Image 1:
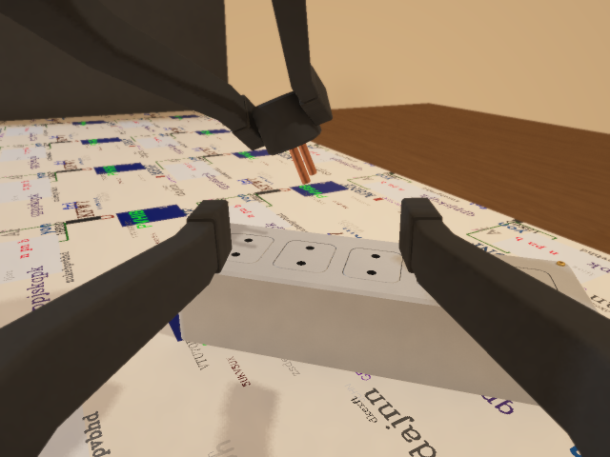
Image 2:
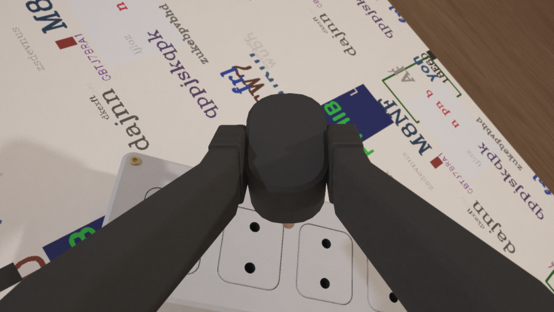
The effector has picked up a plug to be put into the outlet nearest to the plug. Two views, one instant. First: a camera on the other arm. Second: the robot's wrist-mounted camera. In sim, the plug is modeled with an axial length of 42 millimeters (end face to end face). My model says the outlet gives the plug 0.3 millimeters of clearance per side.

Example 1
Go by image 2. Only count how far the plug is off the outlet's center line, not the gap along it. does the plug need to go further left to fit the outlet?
yes

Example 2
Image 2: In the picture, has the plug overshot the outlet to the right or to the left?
It has overshot to the right.

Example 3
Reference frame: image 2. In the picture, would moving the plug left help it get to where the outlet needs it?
Yes

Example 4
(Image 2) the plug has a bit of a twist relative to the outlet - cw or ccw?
ccw

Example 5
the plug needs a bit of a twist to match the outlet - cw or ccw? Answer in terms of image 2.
cw

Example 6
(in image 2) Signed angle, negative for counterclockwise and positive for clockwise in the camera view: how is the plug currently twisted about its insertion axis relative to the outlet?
-3.8°

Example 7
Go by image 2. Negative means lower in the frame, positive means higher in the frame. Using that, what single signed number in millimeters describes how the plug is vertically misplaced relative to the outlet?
+5.5 mm

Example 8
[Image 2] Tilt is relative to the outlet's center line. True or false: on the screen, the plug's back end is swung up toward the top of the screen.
True

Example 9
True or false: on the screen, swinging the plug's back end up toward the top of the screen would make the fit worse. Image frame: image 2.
True

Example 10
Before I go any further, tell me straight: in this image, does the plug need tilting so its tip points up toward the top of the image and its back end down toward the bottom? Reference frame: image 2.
Yes

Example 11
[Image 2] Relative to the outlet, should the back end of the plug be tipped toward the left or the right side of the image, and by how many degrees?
Toward the right side, 23.4 degrees

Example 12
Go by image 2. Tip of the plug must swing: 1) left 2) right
1
